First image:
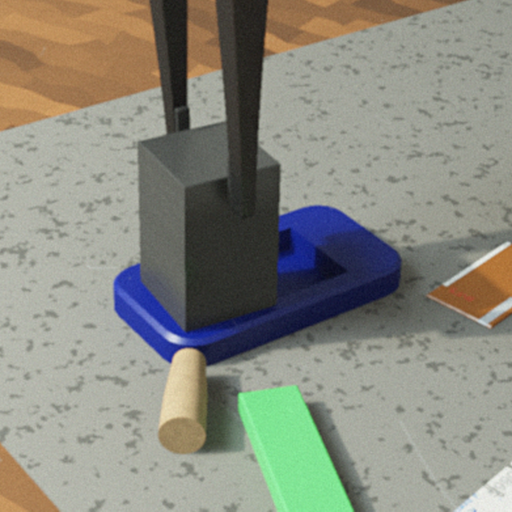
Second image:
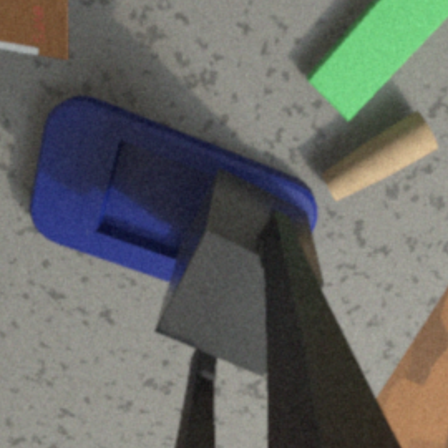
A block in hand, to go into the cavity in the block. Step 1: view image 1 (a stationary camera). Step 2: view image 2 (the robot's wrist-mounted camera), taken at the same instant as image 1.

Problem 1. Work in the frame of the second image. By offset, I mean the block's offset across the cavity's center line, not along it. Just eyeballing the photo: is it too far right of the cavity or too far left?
It's too far right.
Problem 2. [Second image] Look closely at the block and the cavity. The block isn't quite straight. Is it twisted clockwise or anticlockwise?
clockwise
